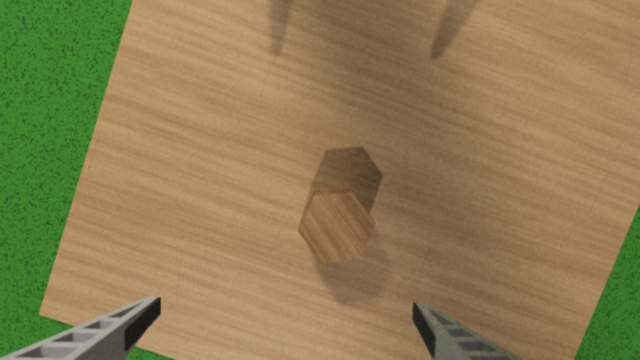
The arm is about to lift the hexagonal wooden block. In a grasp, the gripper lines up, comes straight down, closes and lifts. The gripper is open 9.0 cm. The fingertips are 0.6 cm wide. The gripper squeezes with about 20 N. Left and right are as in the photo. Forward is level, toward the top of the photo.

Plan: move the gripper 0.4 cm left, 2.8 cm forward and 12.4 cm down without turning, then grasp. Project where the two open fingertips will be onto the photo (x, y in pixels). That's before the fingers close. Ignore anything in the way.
(224, 188) and (364, 191)

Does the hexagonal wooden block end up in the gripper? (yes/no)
no
